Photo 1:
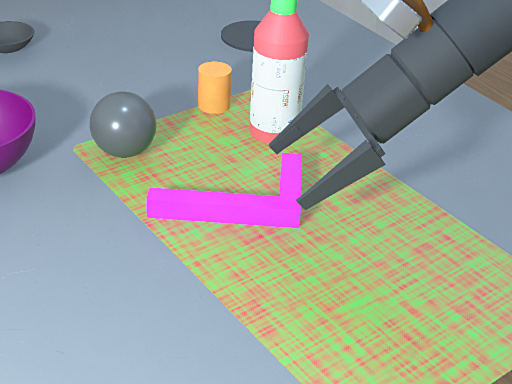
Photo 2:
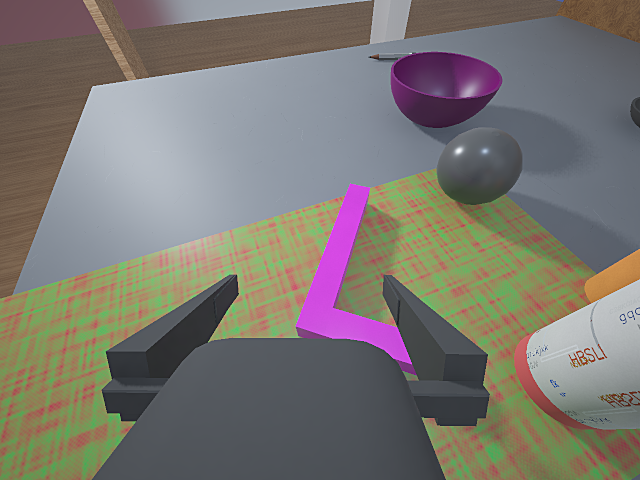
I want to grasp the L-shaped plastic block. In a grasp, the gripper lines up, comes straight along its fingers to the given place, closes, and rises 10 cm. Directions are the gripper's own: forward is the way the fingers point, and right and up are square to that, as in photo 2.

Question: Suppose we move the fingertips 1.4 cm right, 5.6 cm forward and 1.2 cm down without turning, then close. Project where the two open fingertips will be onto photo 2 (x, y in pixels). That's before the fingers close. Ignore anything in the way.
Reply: (277, 271) and (385, 271)

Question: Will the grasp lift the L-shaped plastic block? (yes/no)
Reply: yes
